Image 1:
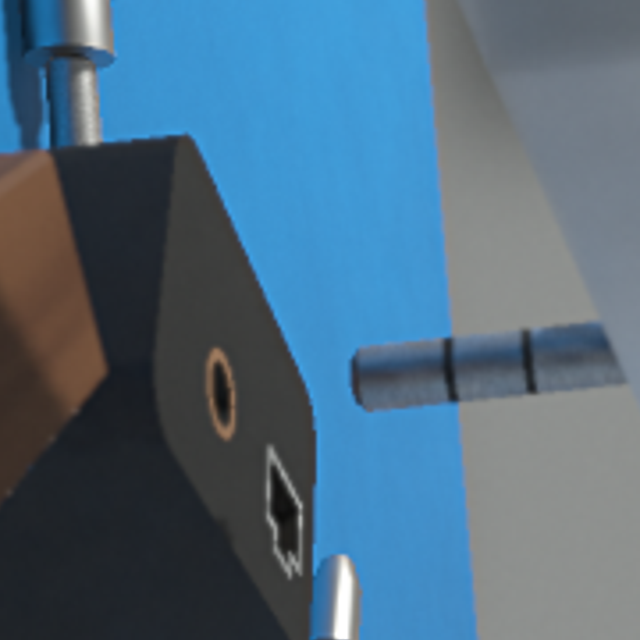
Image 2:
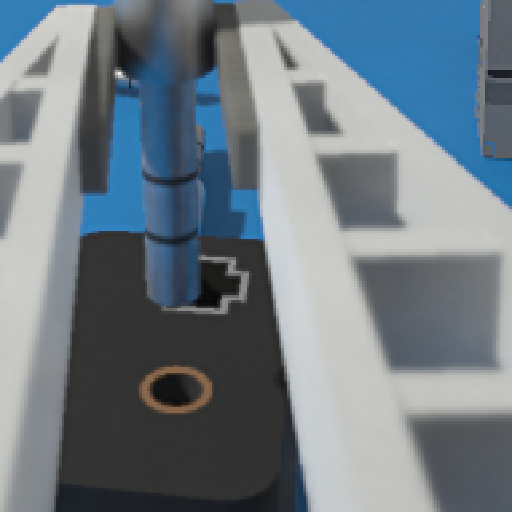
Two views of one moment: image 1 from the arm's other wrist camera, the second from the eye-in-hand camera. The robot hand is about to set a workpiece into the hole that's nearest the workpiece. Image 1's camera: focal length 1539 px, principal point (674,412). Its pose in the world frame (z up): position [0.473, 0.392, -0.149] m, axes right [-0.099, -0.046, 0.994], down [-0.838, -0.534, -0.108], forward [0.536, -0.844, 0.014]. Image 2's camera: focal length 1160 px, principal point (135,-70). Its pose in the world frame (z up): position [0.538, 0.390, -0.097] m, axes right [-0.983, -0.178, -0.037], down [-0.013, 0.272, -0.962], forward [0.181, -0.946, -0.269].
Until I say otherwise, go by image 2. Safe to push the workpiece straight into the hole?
Yes. It's lined up and straight, so push it straight in.
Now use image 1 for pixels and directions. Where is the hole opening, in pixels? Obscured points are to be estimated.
(221,394)
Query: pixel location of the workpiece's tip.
(354,380)
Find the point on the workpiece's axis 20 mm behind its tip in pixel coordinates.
(561,358)
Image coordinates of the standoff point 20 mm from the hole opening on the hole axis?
(428,371)
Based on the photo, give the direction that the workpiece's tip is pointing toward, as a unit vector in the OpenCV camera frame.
[-0.99, 0.11, -0.02]
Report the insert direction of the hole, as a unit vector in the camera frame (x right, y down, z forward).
[-0.99, 0.11, -0.01]
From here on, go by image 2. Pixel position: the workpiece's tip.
(173,297)
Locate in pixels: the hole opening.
(176,389)
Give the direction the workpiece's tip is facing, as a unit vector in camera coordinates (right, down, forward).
[0.04, 0.96, 0.27]
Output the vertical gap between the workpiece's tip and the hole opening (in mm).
13 mm
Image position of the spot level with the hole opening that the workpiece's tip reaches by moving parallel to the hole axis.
(176,389)
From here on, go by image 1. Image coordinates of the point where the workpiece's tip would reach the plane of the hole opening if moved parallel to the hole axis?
(221,394)
